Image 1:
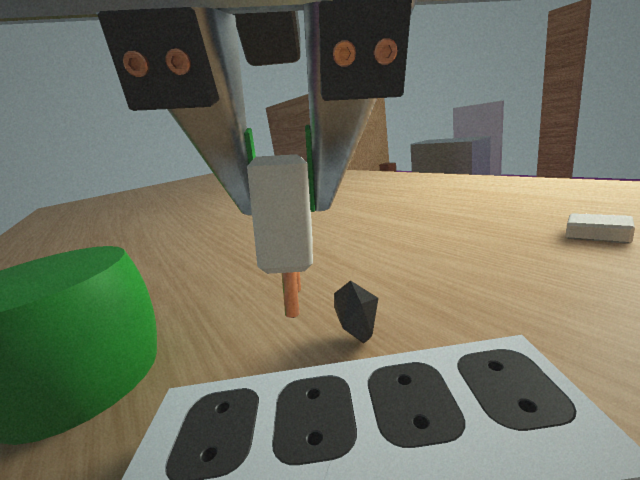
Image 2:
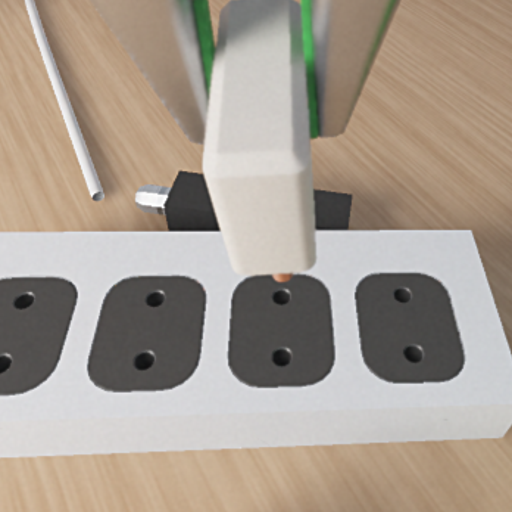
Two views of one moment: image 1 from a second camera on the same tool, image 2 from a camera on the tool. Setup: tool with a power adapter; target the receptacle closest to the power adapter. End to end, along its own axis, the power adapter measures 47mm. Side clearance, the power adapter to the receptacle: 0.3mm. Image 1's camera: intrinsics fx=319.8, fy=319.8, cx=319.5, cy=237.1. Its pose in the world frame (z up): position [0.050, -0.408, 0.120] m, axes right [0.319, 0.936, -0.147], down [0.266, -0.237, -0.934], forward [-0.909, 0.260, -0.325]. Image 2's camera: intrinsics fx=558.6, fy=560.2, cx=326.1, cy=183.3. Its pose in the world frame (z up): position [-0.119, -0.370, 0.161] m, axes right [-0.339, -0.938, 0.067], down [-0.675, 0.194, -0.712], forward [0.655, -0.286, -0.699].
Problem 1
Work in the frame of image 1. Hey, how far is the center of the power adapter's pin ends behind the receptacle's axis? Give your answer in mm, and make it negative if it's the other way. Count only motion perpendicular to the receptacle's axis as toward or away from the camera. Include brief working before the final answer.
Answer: Image 1: leading end at [293, 302], receptacle at [313, 413]
Image 2: leading end at [283, 235], receptacle at [281, 325]
Let g be the gap along the axis, d the offset away from image 1's camera, and s the offset to the right in image 1
s ≈ 0.8 mm
In image 1 it looks 33.1 mm out along the axis: 0.68 g + 0.73 d = 33.1
In image 2 it looks 18.9 mm out along the axis: 0.52 g - 0.84 d - 0.14 s = 18.9
Solving: g = 43.8 mm, d = 4.5 mm
Answer: 4.5
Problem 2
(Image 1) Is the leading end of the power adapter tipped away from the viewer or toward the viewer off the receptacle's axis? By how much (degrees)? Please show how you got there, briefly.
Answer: Leading end at [293, 302]
30 mm back along its center line: [286, 212]
If it were straight, that would be at [276, 215]
The difference has a component of 2.0 px away from the viewer
At about 0.78 px/mm, that's 2.0 / 0.78 = 2.6 mm
Its top leans asin(2.6 / 30) = 5° that way, so its leading end points toward the viewer
Answer: 5° toward
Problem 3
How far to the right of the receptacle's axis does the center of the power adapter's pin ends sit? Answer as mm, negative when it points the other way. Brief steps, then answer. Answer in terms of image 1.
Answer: Leading end at [293, 302], receptacle at [313, 413]
Gap along the axis ≈ 43.9 mm
Pushed straight in, it lands at [314, 403]
Its miss has a component of 2.3 px to the right
Scale that way ≈ 2.73 px/mm
Offset = 2.3 / 2.73 = 0.8 mm
Answer: 0.8
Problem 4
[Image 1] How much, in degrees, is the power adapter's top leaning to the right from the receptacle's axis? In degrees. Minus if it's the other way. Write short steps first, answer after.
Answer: Leading end at [293, 302]
30 mm back along its center line: [286, 212]
If it were straight, that would be at [276, 215]
The difference has a component of 10.8 px to the right
At about 3.28 px/mm, that's 10.8 / 3.28 = 3.3 mm
Its top leans asin(3.3 / 30) = 6° that way, so its leading end points to the left
Answer: 6
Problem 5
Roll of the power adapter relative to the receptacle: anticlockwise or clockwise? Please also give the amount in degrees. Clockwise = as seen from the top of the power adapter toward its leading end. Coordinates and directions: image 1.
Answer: 0°
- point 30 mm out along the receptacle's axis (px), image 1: [300, 345]
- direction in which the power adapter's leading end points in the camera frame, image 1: [0.05, 0.97, 0.23]
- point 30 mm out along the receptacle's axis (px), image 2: [283, 258]
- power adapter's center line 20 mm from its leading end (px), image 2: [274, 176]
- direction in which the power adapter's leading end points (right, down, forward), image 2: [0.02, 0.63, 0.77]
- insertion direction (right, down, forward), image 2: [-0.07, 0.71, 0.70]
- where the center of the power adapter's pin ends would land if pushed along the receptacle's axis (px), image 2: [281, 339]
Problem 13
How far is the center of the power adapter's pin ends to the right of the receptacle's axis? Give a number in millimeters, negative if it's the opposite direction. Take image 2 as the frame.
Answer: -0.1
